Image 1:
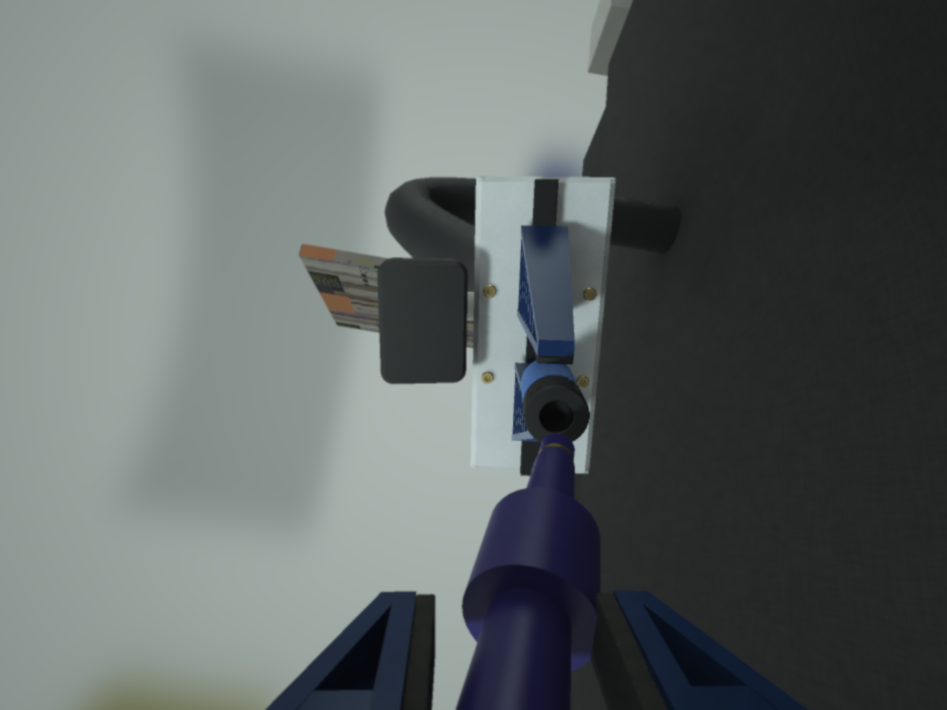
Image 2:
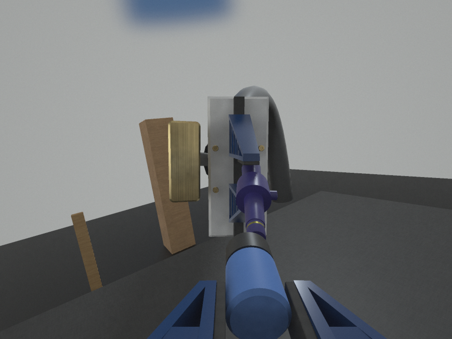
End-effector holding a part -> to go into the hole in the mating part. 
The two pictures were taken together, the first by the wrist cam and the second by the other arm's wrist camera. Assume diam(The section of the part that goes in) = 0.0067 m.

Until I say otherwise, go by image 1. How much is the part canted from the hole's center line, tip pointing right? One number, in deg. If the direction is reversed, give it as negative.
+11

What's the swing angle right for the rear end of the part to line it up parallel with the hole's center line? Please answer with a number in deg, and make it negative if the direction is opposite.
+11
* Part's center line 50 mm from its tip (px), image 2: x=251, y=178
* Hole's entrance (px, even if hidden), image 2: x=247, y=251
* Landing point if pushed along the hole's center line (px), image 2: x=259, y=250
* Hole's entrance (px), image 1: x=556, y=416
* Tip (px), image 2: x=256, y=238
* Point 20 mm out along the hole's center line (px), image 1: x=569, y=462

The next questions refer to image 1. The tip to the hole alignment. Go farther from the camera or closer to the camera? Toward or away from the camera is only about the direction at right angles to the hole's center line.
Closer

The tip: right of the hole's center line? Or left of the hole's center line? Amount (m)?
Left, 0.0014 m

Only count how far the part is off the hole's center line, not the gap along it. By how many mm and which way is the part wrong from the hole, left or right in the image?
1.4 mm left
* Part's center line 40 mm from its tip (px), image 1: x=529, y=620

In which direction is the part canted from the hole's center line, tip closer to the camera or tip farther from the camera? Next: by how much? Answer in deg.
Closer, 1°
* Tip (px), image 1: x=557, y=447
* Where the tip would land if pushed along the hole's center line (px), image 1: x=554, y=433
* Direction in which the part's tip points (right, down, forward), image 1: [0.25, -0.31, 0.92]
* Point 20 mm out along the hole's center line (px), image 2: x=242, y=222
